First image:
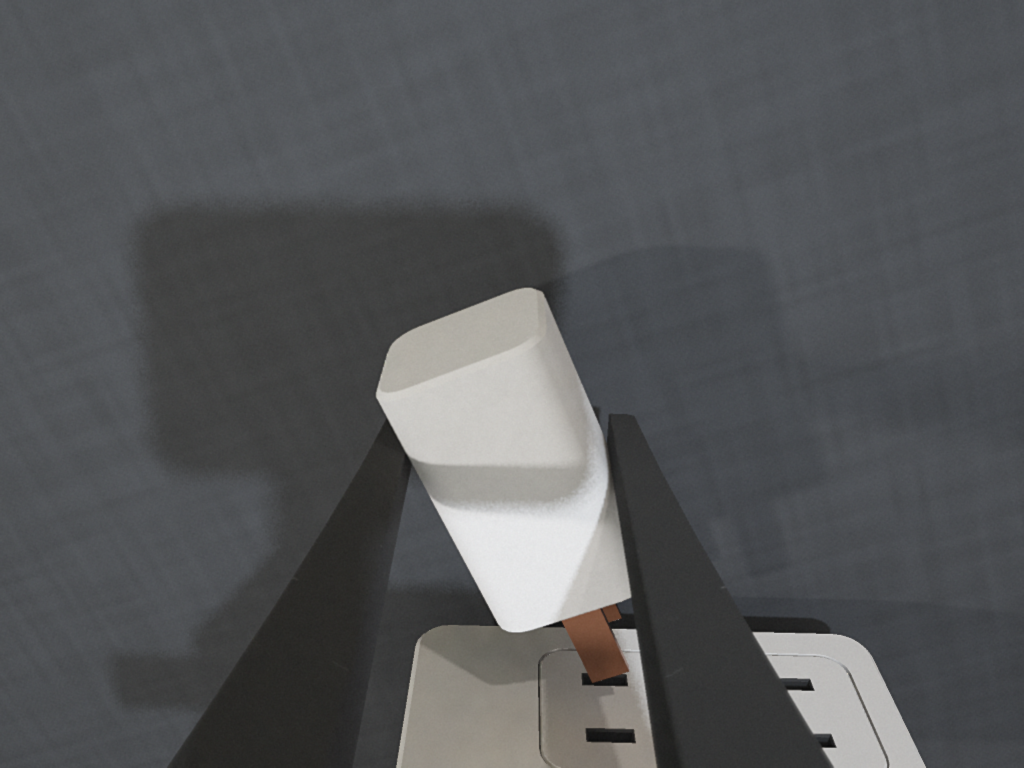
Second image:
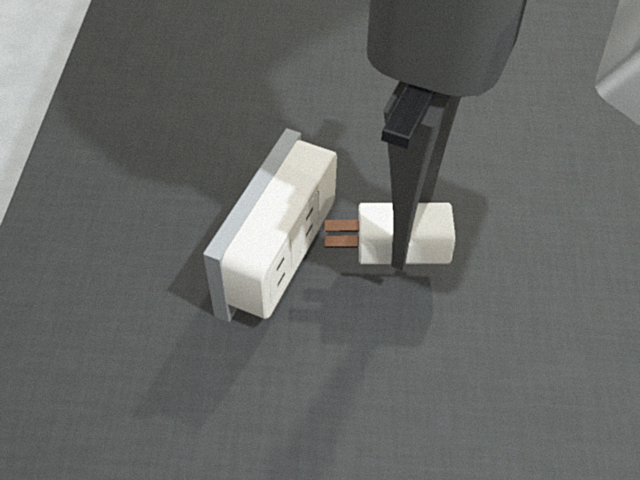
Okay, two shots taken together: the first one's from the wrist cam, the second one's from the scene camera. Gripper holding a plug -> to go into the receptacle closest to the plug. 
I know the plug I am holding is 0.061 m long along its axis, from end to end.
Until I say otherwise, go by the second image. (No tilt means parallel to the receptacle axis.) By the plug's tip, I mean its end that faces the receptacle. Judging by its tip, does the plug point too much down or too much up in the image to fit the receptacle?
down
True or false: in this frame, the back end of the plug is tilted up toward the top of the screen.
True
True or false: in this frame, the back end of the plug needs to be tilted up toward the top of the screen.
False
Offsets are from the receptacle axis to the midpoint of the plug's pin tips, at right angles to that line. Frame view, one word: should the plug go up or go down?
up
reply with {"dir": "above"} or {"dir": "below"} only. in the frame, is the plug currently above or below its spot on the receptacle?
{"dir": "below"}
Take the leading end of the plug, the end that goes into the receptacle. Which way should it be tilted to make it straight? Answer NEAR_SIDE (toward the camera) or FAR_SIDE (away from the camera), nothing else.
FAR_SIDE
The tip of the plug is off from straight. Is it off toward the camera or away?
toward
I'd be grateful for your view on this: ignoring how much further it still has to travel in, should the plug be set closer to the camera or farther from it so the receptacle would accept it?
closer
